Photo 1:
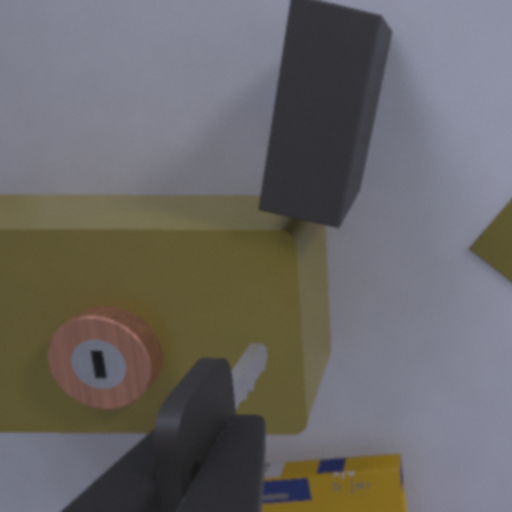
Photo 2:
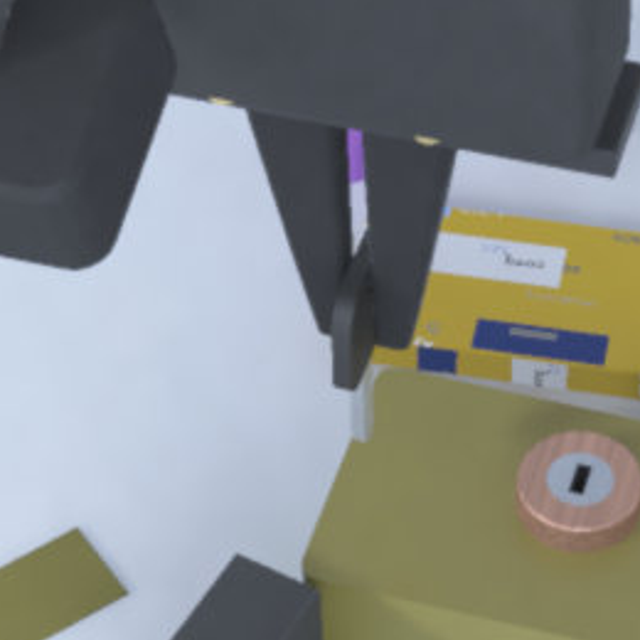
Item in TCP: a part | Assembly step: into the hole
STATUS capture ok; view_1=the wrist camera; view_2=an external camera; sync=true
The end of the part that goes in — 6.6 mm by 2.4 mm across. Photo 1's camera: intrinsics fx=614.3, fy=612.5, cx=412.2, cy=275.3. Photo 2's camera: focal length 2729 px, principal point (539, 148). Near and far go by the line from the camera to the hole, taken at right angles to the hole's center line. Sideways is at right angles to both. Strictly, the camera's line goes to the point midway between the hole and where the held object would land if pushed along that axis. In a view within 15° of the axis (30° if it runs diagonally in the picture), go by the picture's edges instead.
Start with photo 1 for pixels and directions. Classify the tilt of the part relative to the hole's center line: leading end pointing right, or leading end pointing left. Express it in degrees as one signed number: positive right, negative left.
0.8

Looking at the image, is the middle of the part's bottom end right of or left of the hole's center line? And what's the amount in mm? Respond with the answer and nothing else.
Right, 25 mm

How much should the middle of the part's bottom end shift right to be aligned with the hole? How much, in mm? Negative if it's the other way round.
-25

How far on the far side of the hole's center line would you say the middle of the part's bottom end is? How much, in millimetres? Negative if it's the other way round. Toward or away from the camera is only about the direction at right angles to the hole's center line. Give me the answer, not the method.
-32

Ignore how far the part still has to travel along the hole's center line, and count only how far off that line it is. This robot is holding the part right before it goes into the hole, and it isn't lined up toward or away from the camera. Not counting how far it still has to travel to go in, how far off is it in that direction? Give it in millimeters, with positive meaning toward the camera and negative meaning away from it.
+32 mm
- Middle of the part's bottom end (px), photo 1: (261, 351)
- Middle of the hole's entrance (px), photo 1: (98, 364)
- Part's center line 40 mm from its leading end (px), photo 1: (191, 463)
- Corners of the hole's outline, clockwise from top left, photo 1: (90, 350), (102, 350), (107, 378), (95, 378)
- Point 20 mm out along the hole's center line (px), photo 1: (48, 409)
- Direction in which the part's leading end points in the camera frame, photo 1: [0.03, -0.31, 0.95]
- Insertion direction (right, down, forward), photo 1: [0.02, -0.31, 0.95]
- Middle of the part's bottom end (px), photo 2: (363, 436)
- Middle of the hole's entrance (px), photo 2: (580, 479)
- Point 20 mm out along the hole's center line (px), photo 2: (583, 409)
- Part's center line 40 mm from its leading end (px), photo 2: (362, 291)
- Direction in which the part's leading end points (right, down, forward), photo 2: [-0.04, 0.71, 0.70]
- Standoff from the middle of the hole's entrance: 7 mm
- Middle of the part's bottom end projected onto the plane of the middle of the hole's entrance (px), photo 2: (364, 461)
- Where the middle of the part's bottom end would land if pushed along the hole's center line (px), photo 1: (269, 337)

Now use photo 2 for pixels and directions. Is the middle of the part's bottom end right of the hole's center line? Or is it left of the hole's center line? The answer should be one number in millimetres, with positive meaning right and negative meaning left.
-40

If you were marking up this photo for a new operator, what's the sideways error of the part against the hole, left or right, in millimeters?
Left, 40 mm
